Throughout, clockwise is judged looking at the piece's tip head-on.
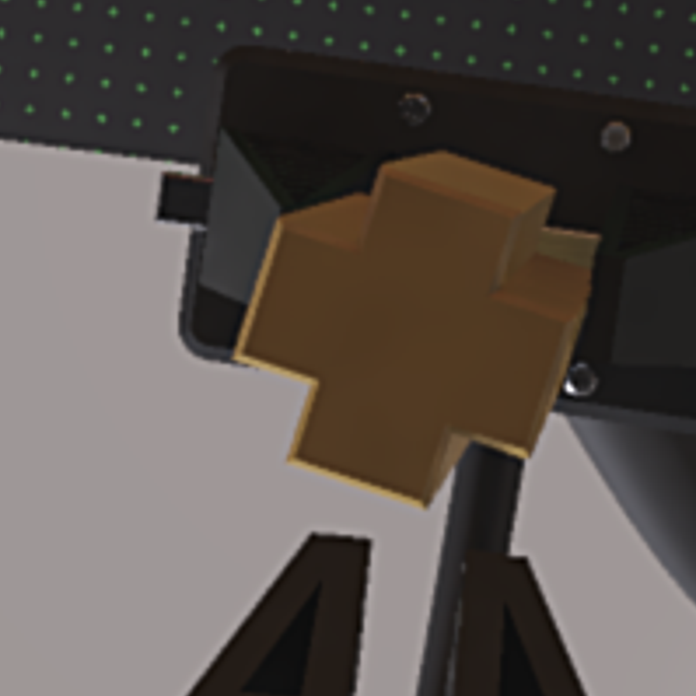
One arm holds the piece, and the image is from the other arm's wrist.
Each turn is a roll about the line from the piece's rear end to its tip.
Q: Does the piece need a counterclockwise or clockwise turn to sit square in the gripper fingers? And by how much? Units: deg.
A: counterclockwise, 10 degrees
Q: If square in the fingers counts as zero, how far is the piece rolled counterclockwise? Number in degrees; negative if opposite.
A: -10
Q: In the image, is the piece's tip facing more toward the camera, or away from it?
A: toward
